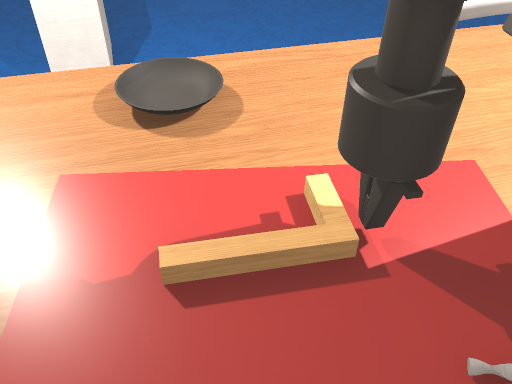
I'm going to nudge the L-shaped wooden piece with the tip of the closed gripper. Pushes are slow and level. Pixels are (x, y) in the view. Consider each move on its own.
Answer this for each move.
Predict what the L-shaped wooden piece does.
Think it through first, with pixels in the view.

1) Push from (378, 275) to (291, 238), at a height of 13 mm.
Center of mass: (279, 237)
Looking along the push, its line passes 2 mm right of the center of mass.
The fingertip meets that side 49° from head-on, so it slides along it, and the force ends up right of the center of mass.
That turns it counterclockwise.
Answer: It slides, and turns counterclockwise by about 10° (seen from above).

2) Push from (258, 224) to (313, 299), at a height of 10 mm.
Center of mass: (279, 237)
Looking along the push, its line passes 9 mm right of the center of mass.
Pushing on the right turns it counterclockwise.
Answer: It slides, and turns counterclockwise by about 30° (seen from above).

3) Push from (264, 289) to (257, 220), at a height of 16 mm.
Center of mass: (279, 237)
Looking along the push, its line passes 18 mm left of the center of mass.
Pushing on the left turns it clockwise.
Answer: It slides, and turns clockwise by about 25° (seen from above).

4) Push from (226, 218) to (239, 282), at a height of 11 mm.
Center of mass: (279, 237)
Looking along the push, its line passes 40 mm right of the center of mass.
Pushing on the right turns it counterclockwise.
Answer: It slides, and turns counterclockwise by about 30° (seen from above).

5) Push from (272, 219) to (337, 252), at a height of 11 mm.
Center of mass: (279, 237)
Looking along the push, its line passes 14 mm left of the center of mass.
Pushing on the left turns it clockwise.
Answer: It slides, and turns clockwise by about 15° (seen from above).

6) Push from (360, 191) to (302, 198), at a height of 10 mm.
Center of mass: (279, 237)
Looking along the push, its line passes 44 mm right of the center of mass.
Pushing on the right turns it counterclockwise.
Answer: It slides, and turns counterclockwise by about 10° (seen from above).

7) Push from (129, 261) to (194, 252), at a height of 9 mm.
Center of mass: (279, 237)
Looking along the push, its line passes 1 mm right of the center of mass.
That leaves almost no lever to turn it.
Answer: It slides along with almost no turn.

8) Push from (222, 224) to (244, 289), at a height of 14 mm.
Center of mass: (279, 237)
Looking along the push, its line passes 43 mm right of the center of mass.
Pushing on the right turns it counterclockwise.
Answer: It slides, and turns counterclockwise by about 35° (seen from above).
